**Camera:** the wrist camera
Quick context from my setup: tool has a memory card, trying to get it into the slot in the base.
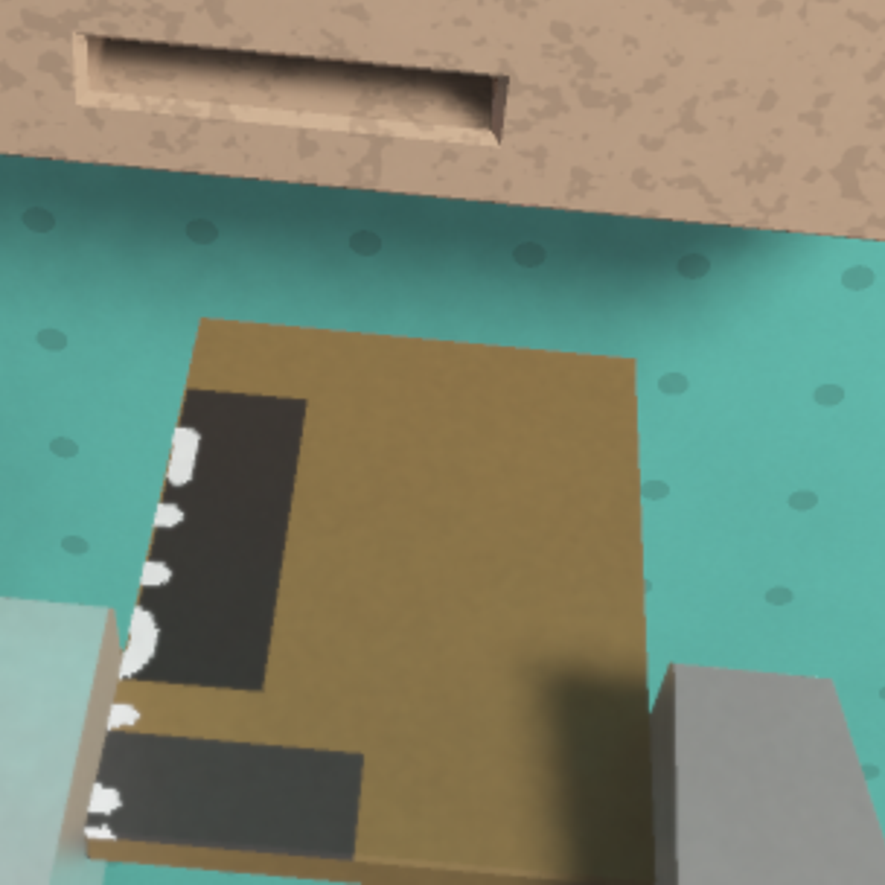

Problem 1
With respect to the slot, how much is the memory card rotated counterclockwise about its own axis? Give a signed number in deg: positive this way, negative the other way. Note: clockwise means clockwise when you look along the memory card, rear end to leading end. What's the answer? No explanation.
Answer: 0

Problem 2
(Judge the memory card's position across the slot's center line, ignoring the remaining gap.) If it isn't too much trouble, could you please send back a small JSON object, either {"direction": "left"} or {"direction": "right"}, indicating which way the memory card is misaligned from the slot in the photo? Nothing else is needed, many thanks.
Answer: {"direction": "right"}

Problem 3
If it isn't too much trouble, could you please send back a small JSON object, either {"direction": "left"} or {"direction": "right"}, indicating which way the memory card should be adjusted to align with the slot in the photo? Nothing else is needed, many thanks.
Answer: {"direction": "left"}

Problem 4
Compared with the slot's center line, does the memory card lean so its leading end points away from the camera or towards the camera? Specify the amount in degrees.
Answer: 0°

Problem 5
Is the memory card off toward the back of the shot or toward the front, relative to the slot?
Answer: Toward the back

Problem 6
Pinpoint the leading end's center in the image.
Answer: (417, 349)

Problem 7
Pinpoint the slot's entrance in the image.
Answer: (289, 90)

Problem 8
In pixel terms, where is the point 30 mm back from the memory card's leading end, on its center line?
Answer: (372, 831)

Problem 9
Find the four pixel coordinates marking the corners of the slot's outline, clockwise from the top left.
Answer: (84, 42), (497, 83), (490, 137), (86, 97)

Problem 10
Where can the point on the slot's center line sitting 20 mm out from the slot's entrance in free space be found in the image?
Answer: (247, 300)

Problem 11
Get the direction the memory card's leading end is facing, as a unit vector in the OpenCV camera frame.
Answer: [0.05, -0.62, 0.78]

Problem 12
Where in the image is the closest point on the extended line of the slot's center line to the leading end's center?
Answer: (244, 316)

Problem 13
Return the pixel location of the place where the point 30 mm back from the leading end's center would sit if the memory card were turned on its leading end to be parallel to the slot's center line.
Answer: (372, 831)

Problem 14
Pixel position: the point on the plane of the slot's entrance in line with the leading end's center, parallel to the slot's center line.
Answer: (438, 120)
